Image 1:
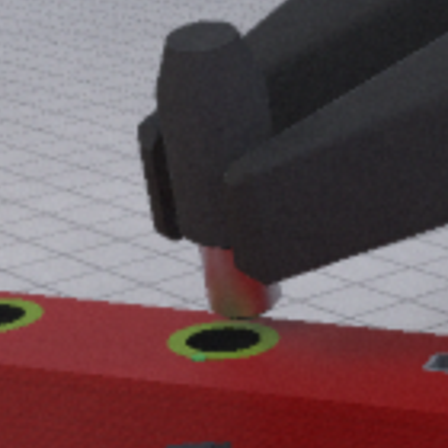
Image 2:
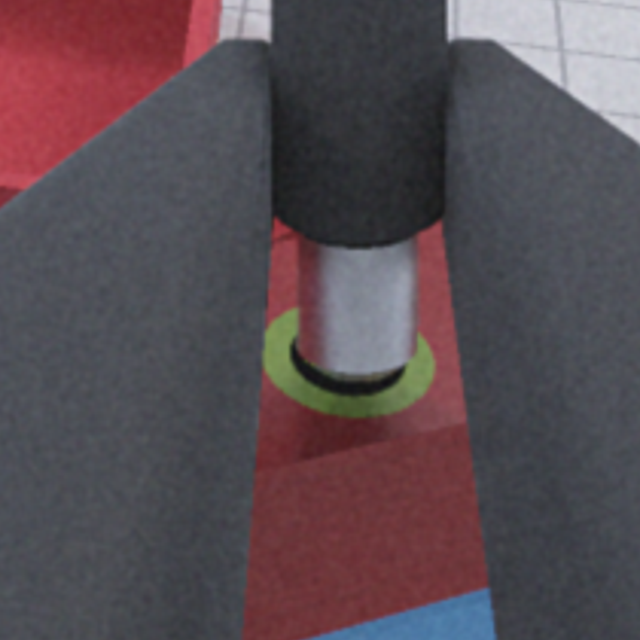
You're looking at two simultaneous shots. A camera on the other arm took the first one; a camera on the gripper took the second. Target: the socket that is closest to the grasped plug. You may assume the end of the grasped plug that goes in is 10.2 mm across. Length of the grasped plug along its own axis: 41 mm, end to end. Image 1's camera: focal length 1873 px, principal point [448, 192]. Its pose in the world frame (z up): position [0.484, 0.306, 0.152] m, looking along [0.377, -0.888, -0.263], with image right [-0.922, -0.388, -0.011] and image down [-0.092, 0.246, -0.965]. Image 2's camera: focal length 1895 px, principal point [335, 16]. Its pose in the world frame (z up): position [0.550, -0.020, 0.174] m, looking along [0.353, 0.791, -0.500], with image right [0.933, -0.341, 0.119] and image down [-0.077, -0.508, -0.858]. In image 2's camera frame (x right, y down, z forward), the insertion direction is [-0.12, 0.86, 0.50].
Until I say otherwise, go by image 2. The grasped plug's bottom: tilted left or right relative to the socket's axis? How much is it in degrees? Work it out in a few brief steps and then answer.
Bottom at [357, 361]
30 mm back along its center line: [358, 21]
If it were straight, that would be at [406, 61]
The difference has a component of 53.9 px left
At about 12.78 px/mm, that's 53.9 / 12.78 = 4.2 mm
Its top leans asin(4.2 / 30) = 8° that way, so its bottom points right
So: 8 deg right
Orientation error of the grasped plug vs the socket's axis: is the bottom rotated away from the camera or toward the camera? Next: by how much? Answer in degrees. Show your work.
If it were straight, the grasped plug would be seen about 50° from end-on
It's seen about 63° from end-on
Its top leans 63 - 50 = 13° away from the camera, so its bottom points toward the camera
So: 13 deg toward
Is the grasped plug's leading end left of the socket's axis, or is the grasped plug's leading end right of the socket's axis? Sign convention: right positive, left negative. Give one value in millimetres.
0.9
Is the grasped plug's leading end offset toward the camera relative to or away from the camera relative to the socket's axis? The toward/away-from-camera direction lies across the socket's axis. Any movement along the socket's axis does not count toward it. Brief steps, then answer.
Image 2: bottom at [357, 361], socket at [347, 357]
Image 1: bottom at [246, 306], socket at [223, 340]
Let g be the gap along the axis, d the offset away from image 2's camera, and s the offset to the right in image 2
s ≈ 0.9 mm
In image 2 it looks -0.2 mm out along the axis: 0.77 g + 0.64 d = -0.2
In image 1 it looks 4.5 mm out along the axis: 0.94 g - 0.18 d + 0.28 s = 4.5
Solving: g = 3.6 mm, d = -4.7 mm
So: Toward
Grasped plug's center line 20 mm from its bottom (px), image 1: [225, 180]
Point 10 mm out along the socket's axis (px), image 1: [220, 270]
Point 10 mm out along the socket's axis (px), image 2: [362, 266]
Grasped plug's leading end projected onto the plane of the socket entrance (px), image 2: [352, 393]
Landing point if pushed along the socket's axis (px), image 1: [247, 330]
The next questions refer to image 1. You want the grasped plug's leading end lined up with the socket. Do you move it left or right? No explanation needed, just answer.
Left
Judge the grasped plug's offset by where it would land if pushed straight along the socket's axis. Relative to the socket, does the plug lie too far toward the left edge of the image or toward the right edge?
It lies too far toward the right edge.
